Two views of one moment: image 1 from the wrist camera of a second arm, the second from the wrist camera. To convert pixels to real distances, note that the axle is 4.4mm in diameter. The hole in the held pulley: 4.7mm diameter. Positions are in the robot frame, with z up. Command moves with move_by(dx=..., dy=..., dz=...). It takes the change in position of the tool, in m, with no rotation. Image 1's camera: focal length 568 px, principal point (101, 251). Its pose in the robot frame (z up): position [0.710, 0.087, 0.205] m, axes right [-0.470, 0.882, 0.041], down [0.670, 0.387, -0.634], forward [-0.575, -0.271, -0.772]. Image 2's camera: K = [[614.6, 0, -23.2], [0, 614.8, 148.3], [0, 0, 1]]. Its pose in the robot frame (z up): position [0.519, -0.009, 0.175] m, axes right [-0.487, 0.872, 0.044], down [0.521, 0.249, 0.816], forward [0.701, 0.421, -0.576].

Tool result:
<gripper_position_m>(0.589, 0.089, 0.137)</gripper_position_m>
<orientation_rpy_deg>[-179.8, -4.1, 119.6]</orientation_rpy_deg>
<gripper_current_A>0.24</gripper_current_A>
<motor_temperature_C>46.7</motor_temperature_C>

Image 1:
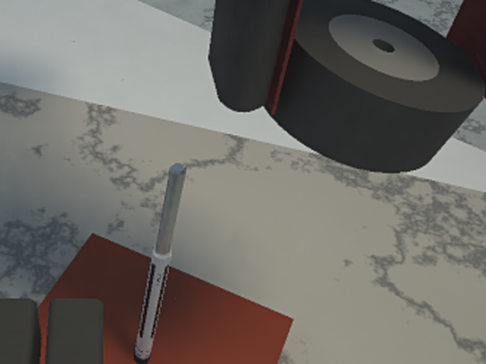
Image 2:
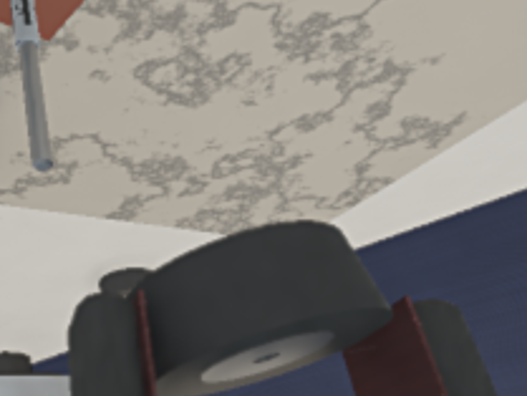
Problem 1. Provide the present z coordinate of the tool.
0.137 m
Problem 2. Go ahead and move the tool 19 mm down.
move_by(dx=0.000, dy=0.000, dz=-0.019)
